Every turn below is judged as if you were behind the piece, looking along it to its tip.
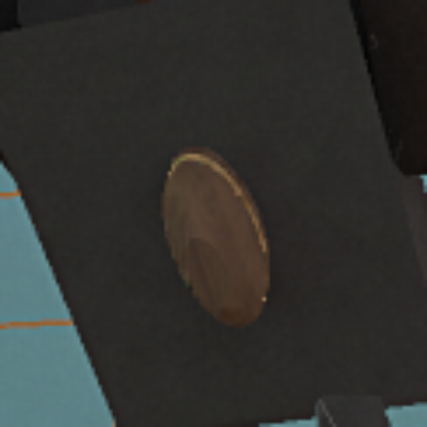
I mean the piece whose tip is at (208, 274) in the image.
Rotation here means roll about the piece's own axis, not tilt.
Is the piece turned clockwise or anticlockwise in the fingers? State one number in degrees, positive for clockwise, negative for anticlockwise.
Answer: 7
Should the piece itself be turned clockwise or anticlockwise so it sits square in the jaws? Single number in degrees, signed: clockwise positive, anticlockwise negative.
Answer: -7
